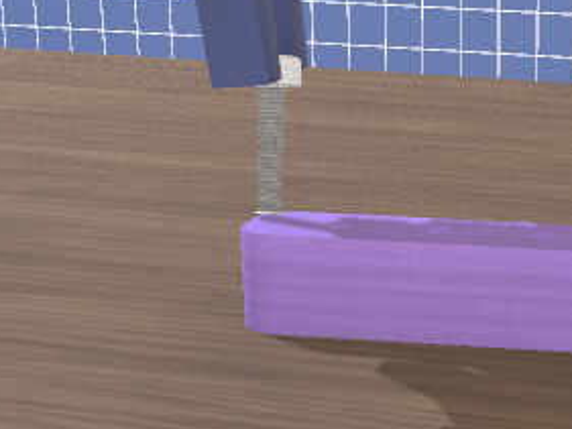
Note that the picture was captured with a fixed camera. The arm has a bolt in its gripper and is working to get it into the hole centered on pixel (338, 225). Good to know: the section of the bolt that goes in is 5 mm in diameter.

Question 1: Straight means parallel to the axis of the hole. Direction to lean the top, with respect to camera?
Toward the camera.

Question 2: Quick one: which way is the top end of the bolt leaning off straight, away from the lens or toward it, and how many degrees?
Away from the lens, 11°

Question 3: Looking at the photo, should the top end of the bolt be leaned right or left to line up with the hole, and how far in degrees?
Left, 3°

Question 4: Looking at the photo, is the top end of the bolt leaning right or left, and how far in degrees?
Right, 3°

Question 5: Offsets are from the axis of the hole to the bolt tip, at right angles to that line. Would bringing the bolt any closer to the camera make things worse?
No

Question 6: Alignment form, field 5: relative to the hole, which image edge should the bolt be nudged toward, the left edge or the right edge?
Right edge

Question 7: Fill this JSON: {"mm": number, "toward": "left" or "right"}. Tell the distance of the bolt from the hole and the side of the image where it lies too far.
{"mm": 11.5, "toward": "left"}
